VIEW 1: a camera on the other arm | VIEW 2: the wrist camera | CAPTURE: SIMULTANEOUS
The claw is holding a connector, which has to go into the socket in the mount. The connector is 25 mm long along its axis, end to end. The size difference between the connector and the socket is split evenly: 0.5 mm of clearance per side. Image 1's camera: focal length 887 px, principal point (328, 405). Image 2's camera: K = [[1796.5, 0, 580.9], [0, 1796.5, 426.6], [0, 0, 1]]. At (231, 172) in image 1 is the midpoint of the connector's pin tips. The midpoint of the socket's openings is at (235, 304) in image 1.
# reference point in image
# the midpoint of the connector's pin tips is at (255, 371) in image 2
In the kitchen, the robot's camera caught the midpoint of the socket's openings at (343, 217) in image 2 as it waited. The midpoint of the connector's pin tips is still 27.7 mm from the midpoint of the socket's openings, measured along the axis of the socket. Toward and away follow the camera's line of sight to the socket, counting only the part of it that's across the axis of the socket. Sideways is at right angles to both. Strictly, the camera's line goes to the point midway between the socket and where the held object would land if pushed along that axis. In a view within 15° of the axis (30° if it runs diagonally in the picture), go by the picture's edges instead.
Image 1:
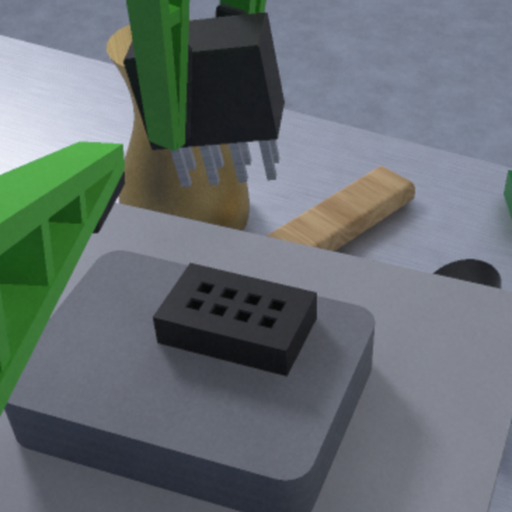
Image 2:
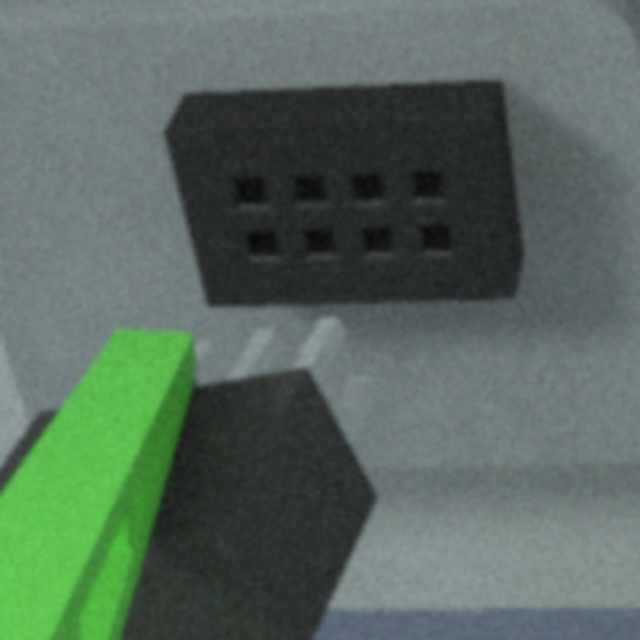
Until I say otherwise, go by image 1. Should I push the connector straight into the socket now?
No. Tilt the connector's back end 9° to the right, pivoting on its leading end. Roll it 15° clockwise, as seen from its back end. Move the connector 1 mm to the left and 3 mm nearer to the camera. Then guide it straight in.

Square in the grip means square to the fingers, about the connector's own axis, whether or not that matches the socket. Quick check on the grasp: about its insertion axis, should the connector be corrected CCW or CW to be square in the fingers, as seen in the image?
CW

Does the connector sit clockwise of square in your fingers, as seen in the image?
No

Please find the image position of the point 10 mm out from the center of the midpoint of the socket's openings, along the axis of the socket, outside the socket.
(232, 264)

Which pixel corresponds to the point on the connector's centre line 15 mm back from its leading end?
(210, 93)

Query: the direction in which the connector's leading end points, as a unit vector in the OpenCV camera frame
[0.14, 0.66, 0.74]

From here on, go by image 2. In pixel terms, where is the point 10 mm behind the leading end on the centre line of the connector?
(202, 461)

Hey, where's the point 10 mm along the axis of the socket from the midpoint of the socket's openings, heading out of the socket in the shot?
(319, 280)

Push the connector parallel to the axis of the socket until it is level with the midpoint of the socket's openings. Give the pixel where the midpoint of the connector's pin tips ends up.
(331, 180)

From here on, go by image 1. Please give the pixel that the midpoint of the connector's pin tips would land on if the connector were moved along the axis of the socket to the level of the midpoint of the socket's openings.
(240, 292)

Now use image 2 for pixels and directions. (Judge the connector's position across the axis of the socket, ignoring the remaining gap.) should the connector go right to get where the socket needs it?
yes

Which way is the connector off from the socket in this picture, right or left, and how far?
Left, 2 mm
